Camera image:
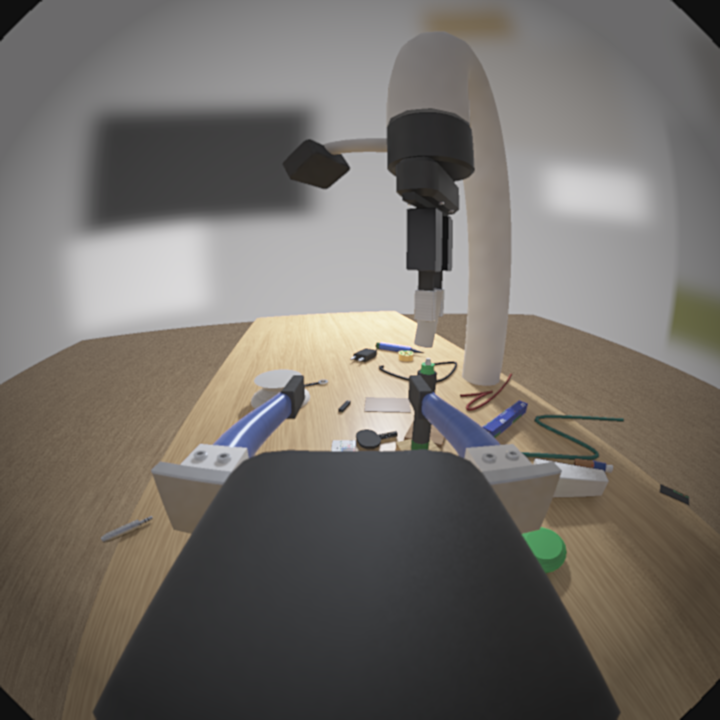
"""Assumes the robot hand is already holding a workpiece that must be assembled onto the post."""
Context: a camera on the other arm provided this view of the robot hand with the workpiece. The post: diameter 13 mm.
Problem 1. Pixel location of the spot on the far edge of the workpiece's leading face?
(423, 343)
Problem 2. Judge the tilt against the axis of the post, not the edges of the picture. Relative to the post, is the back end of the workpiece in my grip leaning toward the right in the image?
Yes
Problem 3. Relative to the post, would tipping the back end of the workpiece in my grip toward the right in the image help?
No
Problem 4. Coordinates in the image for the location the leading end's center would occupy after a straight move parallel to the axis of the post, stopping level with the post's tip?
(422, 359)
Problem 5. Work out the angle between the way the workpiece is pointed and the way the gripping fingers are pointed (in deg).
8°
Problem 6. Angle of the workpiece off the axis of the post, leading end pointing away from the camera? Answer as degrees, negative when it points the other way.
-3
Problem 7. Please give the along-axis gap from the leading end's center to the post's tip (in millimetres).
12.5 mm
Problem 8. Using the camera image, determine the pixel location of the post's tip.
(428, 358)
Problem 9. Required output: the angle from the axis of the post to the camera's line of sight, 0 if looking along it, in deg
72°
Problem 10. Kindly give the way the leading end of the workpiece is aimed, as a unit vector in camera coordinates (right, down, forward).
[-0.12, 0.94, 0.32]
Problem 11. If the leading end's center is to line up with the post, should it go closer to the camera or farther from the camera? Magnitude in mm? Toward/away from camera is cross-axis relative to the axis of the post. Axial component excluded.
Hard to tell from this view: somewhere between 7.0 mm closer and 6.0 mm farther. A closer look or another angle would help.
